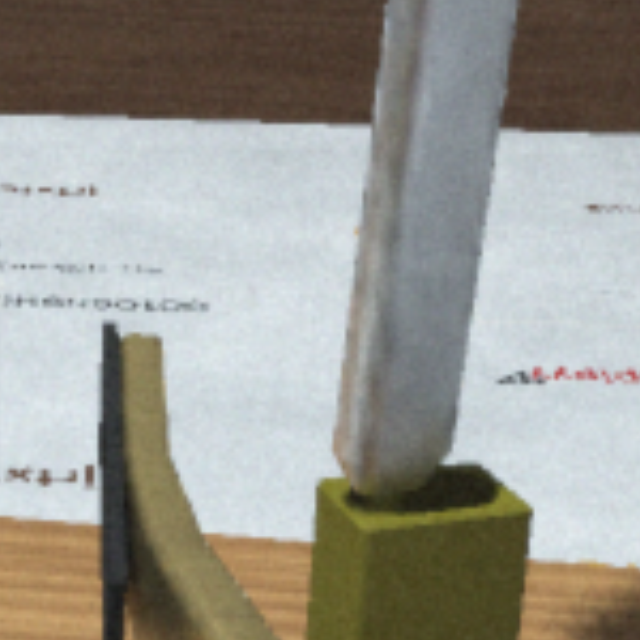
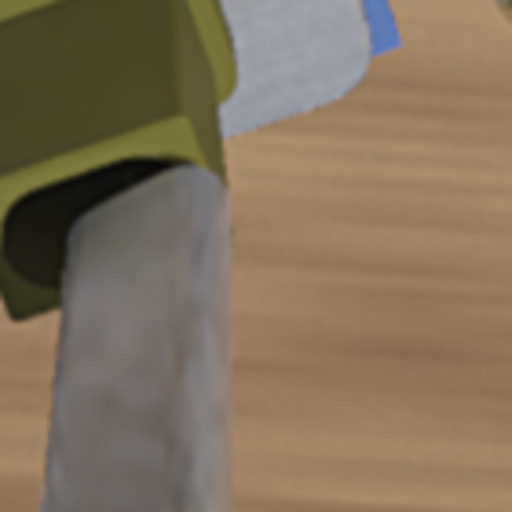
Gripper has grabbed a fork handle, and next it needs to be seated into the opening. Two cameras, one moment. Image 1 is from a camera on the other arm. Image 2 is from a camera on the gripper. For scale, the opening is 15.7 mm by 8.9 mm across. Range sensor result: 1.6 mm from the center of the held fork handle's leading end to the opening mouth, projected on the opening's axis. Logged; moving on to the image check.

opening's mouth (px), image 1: (424, 492)
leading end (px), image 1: (387, 485)
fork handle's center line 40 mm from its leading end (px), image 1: (440, 96)
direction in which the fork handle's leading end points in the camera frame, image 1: [-0.08, 0.95, 0.31]
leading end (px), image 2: (150, 205)
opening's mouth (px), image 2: (97, 223)
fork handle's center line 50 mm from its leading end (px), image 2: (135, 508)
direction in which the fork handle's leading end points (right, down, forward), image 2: [0.00, -0.49, 0.87]
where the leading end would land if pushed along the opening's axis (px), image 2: (150, 198)
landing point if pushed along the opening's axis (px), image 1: (386, 499)

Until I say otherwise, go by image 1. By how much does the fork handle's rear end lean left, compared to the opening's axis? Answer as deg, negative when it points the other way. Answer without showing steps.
-3

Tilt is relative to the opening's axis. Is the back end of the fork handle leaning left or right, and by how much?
Right, 3°

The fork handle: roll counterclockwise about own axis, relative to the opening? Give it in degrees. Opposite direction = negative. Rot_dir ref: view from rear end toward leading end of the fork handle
+9

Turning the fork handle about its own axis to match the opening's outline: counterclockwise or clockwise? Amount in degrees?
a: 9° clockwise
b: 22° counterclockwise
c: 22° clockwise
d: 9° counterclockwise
a

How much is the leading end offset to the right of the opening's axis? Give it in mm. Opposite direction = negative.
-4

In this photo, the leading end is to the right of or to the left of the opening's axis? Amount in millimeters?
left, 4 mm

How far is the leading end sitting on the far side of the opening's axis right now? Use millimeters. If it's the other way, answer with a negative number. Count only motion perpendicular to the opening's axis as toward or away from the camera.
-3

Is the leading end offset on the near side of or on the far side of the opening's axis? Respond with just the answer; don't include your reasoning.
near side

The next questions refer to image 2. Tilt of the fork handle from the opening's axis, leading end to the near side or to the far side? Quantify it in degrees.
far side, 1°

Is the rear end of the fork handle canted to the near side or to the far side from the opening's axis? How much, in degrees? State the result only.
near side, 1°

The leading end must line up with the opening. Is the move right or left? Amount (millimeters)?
left, 4 mm

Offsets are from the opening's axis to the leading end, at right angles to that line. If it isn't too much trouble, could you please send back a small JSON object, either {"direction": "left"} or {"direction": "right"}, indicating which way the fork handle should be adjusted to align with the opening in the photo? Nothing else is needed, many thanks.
{"direction": "left"}
